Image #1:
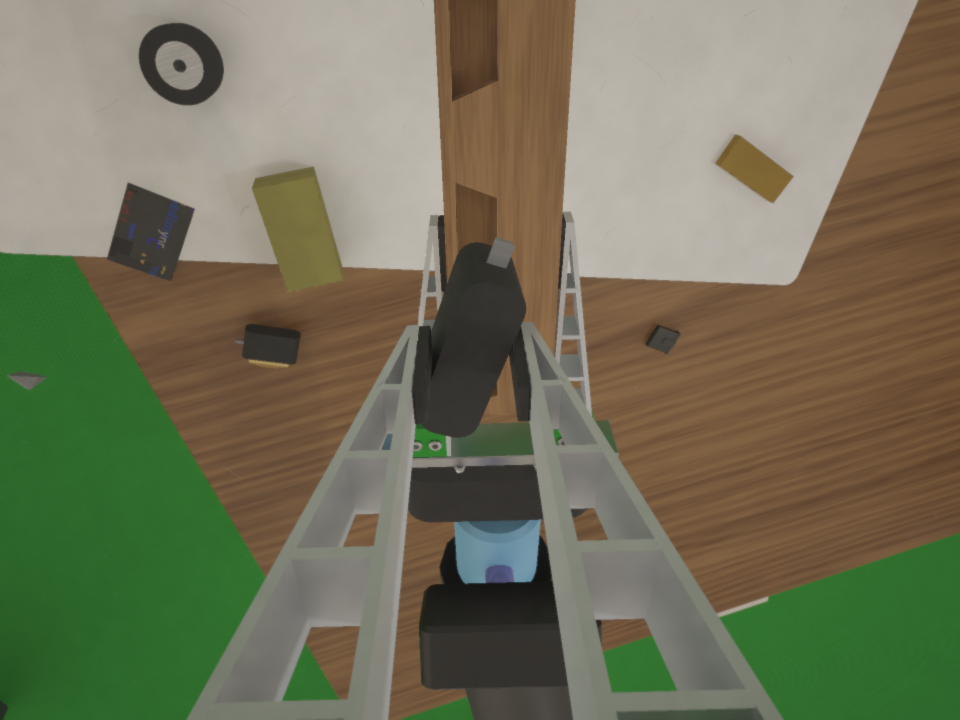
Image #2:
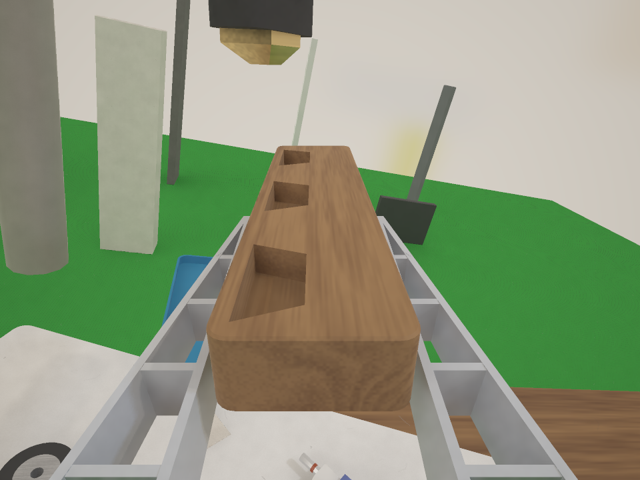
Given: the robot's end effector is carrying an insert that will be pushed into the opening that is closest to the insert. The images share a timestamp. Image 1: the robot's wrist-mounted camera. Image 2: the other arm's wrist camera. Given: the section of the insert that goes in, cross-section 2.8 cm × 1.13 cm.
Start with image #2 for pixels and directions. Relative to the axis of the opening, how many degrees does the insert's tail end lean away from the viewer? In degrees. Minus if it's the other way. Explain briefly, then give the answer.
If it were straight, the insert would be seen about 89° from end-on
It's seen about 89° from end-on
Its tail end leans 89 - 89 = 0°
So: 0
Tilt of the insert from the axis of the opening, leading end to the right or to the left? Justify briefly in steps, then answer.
Leading end at x=267, y=64
10 mm back along its center line: x=267, y=22
If it were straight, that would be at x=265, y=22
The difference has a component of 1.5 px to the right
At about 3.86 px/mm, that's 1.5 / 3.86 = 0.4 mm
Its tail end leans asin(0.4 / 10) = 2° that way, so its leading end points to the left
So: Left
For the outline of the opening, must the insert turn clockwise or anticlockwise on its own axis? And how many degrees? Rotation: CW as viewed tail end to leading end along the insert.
20° anticlockwise
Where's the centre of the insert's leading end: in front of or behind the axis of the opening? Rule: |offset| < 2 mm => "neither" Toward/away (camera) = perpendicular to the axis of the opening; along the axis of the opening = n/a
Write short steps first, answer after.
Image #2: leading end at x=267, y=64, opening at x=289, y=194
Image #1: leading end at x=463, y=303, opening at x=477, y=231
Let g be the gap along the axis, d the offset away from image #2's camera, and s the offset to the right in image #2
s ≈ -4.9 mm
In image #2 it looks 35.1 mm out along the axis: 0.95 g + 0.32 d + 0.01 s = 35.1
In image #1 it looks 17.9 mm out along the axis: 0.34 g - 0.94 d - 0.03 s = 17.9
Solving: g = 38.7 mm, d = -4.9 mm
So: In front
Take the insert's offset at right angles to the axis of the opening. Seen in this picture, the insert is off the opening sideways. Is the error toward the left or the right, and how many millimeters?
Toward the left, 4.9 mm
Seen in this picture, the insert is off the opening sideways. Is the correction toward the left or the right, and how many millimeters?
Toward the right, 4.9 mm
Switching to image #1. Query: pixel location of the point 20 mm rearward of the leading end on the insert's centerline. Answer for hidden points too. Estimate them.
x=467, y=342
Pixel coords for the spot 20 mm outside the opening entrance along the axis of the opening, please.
x=479, y=255
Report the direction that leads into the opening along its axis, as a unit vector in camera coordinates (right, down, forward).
[-0.01, -0.53, 0.85]
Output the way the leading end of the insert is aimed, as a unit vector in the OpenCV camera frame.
[-0.05, -0.52, 0.85]
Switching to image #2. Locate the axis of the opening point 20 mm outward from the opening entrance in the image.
x=287, y=131
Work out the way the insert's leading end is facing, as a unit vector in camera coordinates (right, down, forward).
[-0.04, 0.91, 0.42]
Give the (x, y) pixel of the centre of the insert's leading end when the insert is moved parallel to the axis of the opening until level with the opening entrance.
x=273, y=199
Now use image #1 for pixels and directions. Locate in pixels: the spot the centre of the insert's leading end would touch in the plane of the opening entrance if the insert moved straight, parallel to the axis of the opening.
x=463, y=248
